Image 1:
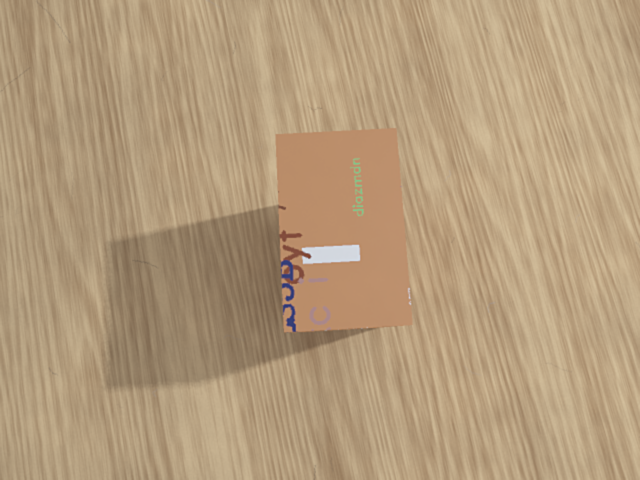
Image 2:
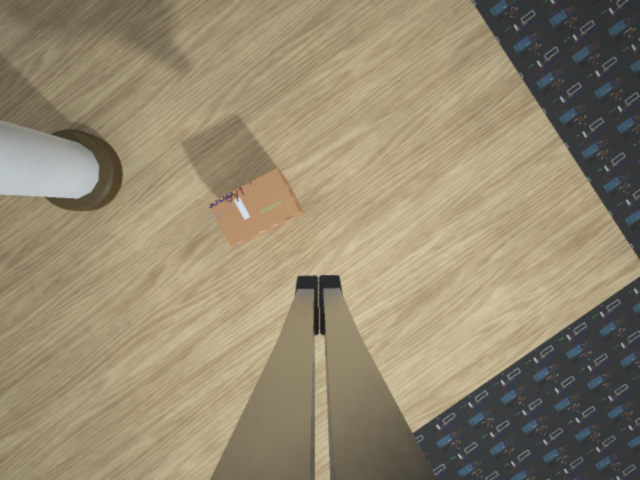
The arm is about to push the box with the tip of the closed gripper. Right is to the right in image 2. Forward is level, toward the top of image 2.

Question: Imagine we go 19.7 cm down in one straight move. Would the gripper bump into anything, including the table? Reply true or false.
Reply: false
